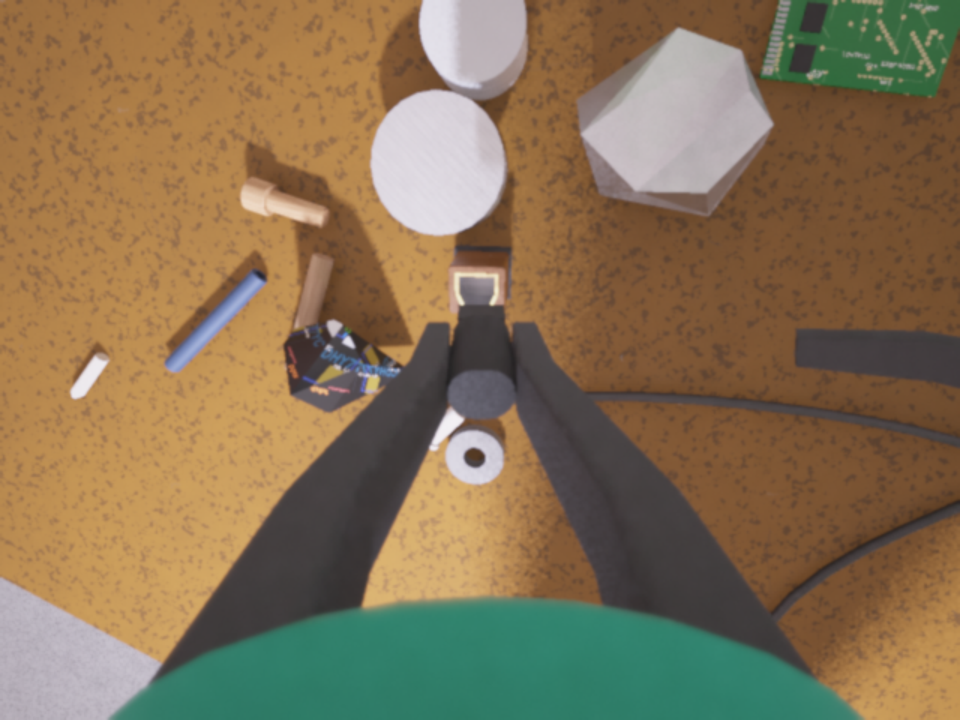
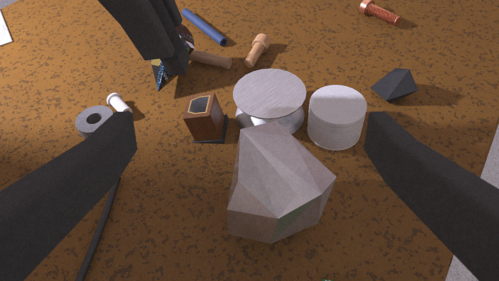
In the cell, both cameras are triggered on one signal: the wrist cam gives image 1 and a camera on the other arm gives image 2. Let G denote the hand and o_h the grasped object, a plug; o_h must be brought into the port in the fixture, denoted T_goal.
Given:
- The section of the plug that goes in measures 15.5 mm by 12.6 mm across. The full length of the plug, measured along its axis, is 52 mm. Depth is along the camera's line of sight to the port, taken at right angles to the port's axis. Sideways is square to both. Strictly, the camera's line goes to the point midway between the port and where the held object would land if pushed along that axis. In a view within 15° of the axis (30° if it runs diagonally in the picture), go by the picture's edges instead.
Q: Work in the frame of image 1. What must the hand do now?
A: Tilt the plug's rear end 6° to the left and 3° away from the viewer, pivoting on its leading end. Shift the plug 5.3 mm to the left and 4.0 mm away from the viewer. Then push it straight in.

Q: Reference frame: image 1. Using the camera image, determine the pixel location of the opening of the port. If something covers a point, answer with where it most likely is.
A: [476, 291]

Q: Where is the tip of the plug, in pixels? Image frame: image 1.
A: [481, 321]

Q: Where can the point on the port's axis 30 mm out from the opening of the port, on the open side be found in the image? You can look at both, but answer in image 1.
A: [467, 316]

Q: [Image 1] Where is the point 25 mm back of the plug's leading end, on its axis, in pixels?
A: [481, 351]

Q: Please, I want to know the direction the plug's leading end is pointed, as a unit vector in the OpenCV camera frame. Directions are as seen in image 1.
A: [0.00, -0.42, 0.91]

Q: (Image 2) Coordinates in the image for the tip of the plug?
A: [179, 66]

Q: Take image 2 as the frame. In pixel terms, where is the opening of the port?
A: [198, 104]

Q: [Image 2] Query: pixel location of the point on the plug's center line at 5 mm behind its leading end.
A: [175, 60]

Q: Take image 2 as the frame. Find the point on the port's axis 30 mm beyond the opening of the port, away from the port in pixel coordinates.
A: [183, 72]

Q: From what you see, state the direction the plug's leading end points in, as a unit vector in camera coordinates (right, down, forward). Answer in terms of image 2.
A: [0.23, 0.56, 0.80]

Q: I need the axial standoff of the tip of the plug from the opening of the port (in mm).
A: 39.8

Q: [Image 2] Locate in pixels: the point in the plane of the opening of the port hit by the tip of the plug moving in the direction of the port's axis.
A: [200, 110]

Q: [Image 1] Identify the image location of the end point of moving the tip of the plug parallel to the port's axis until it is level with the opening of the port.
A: [491, 286]

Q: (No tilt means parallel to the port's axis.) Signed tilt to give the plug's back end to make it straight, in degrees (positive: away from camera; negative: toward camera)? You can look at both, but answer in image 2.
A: +6°
